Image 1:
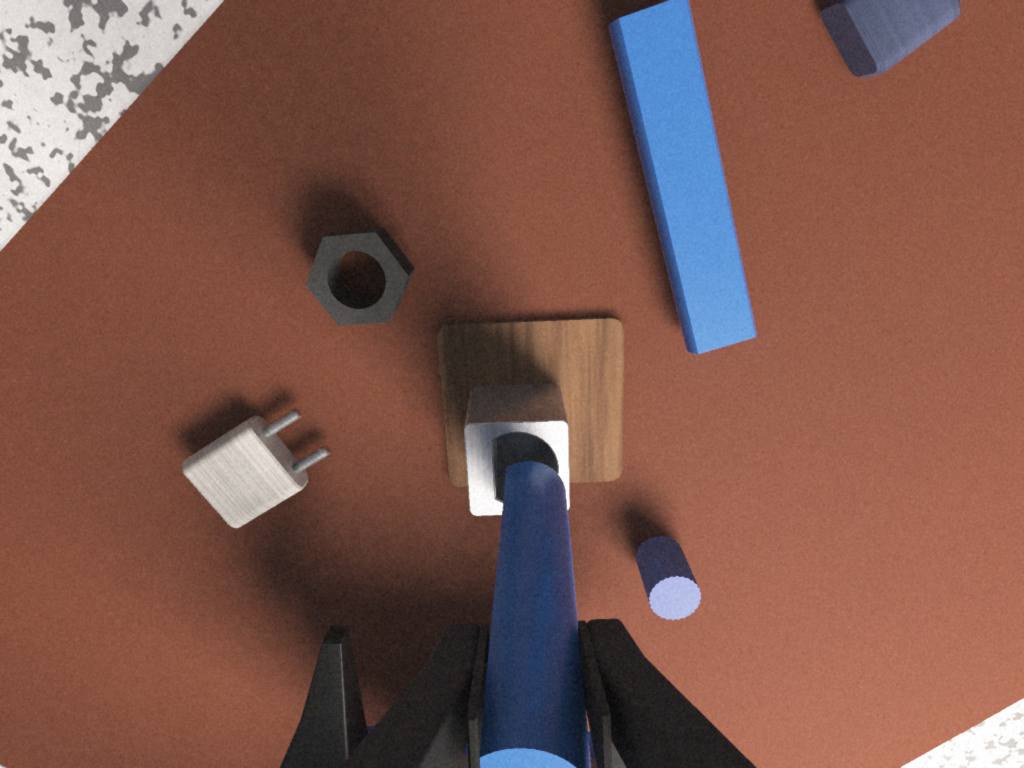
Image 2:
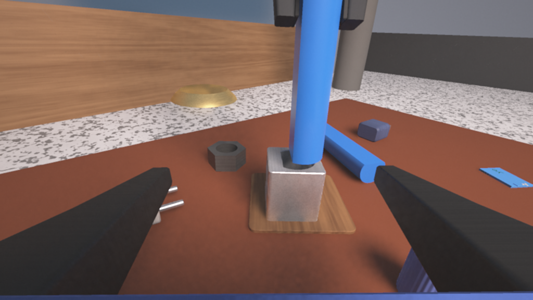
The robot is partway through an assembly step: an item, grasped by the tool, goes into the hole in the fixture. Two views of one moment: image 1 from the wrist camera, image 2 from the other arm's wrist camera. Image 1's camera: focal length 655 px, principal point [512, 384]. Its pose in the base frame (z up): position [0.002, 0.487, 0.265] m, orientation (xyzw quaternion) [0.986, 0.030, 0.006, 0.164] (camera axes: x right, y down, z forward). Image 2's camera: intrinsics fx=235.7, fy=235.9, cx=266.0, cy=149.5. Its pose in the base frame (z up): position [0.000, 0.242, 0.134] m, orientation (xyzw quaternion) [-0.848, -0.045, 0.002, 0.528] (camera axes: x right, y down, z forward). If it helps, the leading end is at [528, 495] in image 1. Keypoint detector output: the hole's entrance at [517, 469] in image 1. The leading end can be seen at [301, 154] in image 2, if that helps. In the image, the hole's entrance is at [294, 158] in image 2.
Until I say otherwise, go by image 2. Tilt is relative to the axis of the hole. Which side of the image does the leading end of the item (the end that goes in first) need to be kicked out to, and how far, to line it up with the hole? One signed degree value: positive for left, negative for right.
2°
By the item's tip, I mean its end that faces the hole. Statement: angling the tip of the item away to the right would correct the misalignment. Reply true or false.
false
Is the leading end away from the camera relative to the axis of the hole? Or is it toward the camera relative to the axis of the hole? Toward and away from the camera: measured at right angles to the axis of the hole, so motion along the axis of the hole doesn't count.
toward
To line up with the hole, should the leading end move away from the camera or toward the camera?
away
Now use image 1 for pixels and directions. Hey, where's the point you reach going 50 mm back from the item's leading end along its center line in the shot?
[527, 584]
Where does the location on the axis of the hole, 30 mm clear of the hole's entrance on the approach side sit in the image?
[518, 513]
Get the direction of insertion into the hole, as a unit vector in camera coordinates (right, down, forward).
[0.00, -0.32, 0.95]
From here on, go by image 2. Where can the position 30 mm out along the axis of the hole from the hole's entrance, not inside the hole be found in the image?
[298, 116]
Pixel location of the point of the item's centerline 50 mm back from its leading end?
[308, 74]
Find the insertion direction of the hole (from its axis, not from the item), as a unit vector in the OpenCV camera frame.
[-0.04, 0.90, 0.44]
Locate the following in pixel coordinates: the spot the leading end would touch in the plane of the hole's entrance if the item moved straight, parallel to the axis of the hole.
[300, 163]
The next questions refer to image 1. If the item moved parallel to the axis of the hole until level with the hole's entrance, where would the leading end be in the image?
[528, 485]
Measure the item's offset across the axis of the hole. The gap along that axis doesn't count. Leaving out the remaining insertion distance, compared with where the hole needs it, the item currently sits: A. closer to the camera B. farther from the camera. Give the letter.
B
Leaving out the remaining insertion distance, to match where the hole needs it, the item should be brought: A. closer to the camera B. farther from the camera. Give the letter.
A
